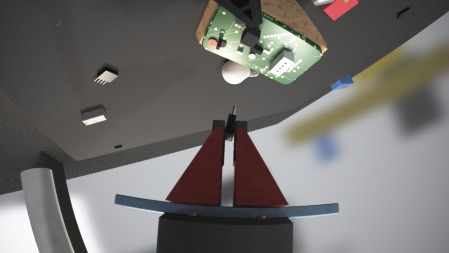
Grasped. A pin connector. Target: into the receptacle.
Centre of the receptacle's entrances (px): (281, 67)
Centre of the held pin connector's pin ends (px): (234, 109)
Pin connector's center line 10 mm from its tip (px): (231, 123)
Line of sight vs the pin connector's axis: 64°
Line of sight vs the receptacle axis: 46°
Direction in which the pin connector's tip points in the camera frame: [0.21, -0.91, 0.36]
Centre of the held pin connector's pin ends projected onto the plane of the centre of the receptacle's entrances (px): (242, 67)
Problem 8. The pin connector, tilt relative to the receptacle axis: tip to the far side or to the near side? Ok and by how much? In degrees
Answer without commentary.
Near side, 4°
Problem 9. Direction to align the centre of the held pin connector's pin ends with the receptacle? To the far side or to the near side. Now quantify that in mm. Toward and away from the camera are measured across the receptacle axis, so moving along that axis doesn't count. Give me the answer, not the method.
Near side, 4 mm
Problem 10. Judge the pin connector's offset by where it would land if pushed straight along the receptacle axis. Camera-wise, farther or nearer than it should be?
Farther
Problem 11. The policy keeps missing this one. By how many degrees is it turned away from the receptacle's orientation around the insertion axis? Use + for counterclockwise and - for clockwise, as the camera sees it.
23°
